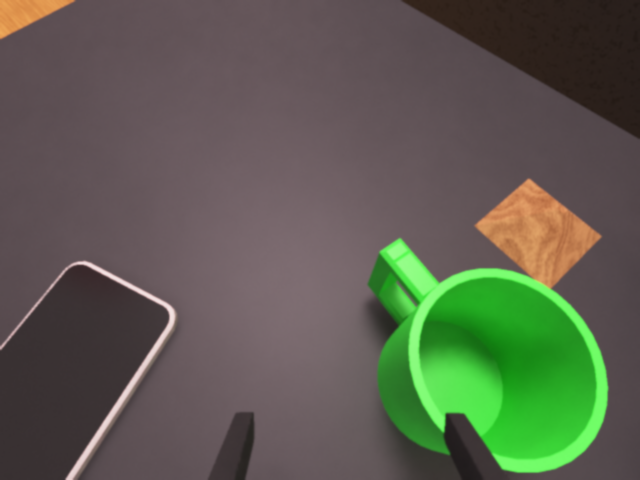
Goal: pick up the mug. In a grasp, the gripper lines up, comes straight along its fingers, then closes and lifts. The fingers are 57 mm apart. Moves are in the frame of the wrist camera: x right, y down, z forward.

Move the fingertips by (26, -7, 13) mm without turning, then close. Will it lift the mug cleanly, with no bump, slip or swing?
No

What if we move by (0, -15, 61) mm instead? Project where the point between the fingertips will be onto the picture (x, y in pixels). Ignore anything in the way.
(339, 329)

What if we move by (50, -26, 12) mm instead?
(497, 329)

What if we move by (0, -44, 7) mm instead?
(347, 277)

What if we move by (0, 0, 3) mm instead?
(348, 420)

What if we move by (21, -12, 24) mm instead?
(402, 359)

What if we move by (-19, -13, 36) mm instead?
(294, 347)

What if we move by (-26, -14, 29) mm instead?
(275, 350)
